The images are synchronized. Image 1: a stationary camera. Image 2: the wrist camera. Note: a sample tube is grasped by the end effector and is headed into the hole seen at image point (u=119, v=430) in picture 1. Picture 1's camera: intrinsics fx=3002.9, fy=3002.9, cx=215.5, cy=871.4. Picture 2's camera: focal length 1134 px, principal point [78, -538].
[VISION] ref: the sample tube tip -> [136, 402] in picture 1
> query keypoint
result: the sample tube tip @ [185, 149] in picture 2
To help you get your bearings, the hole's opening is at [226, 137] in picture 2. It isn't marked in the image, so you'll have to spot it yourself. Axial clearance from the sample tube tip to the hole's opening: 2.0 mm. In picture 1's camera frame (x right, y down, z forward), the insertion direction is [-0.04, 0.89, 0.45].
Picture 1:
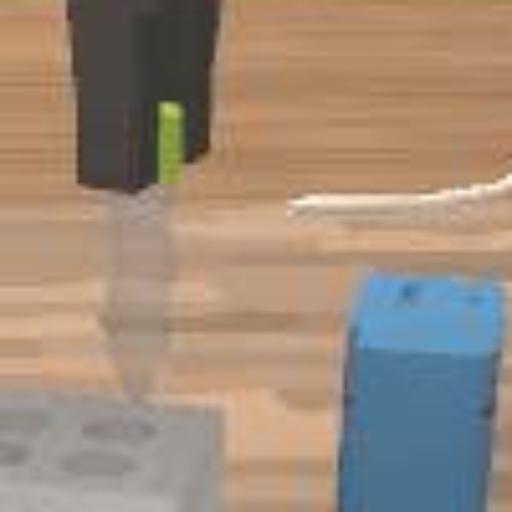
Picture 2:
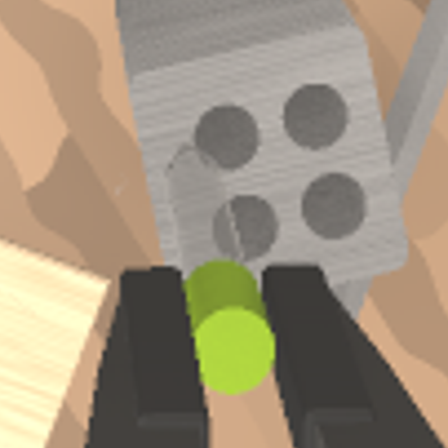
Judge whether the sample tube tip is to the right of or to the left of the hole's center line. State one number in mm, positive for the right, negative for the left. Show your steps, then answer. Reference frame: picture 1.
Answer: Tip at [136, 402], hole at [119, 430]
Gap along the axis ≈ 2.0 mm
Pushed straight in, it lands at [135, 416]
Its miss has a component of 15.6 px to the right
Scale that way ≈ 7.2 px/mm
Offset = 15.6 / 7.2 = 2.2 mm
So: 2.2
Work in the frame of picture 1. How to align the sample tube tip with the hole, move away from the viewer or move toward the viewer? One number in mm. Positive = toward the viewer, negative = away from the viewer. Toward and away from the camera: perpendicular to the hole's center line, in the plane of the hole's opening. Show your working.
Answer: Picture 1: tip at [136, 402], hole at [119, 430]
Picture 2: tip at [185, 149], hole at [226, 137]
Let g be the gap along the axis, d the offset away from picture 1's camera, and s the offset to the right in picture 1
s ≈ 2.2 mm
In picture 1 it looks 3.9 mm out along the axis: 0.95 g + 0.32 d = 3.9
In picture 2 it looks -6.6 mm across the axis (right is positive): -0.99 d - 0.11 s = -6.6
Solving: g = 1.9 mm, d = 6.4 mm
So: 6.4
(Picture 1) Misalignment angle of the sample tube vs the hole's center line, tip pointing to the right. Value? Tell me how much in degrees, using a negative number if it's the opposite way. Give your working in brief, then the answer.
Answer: Tip at [136, 402]
20 mm back along its center line: [140, 261]
If it were straight, that would be at [140, 261]
The difference has a component of 0.0 px to the left
At about 7.33 px/mm, that's 0.0 / 7.33 = 0.0 mm
Its rear end leans asin(0.0 / 20) = 0° that way
So: 0
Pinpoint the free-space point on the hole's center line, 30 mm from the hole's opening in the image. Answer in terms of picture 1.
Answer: [125, 215]
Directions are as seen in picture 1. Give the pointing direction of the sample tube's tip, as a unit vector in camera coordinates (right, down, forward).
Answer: [-0.04, 0.89, 0.45]
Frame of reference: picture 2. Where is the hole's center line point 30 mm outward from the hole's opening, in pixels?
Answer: [266, 271]
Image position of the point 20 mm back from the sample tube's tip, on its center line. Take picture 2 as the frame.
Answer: [205, 235]
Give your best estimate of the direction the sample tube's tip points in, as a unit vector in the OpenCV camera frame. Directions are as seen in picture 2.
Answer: [-0.04, 0.01, 1.00]
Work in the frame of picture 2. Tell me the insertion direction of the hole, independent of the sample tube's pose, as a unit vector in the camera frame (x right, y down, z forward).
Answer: [-0.04, 0.01, 1.00]
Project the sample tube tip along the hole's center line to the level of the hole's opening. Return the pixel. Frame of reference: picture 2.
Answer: [184, 141]
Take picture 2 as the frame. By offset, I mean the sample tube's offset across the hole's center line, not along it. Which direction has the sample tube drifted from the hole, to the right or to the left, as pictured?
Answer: It has drifted to the left.
